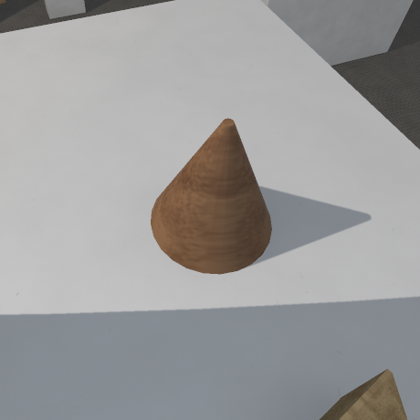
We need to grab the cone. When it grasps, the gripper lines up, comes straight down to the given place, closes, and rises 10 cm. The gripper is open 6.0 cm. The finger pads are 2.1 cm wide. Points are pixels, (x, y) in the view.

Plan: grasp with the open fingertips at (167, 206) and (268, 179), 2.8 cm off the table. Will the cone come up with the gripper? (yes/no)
yes
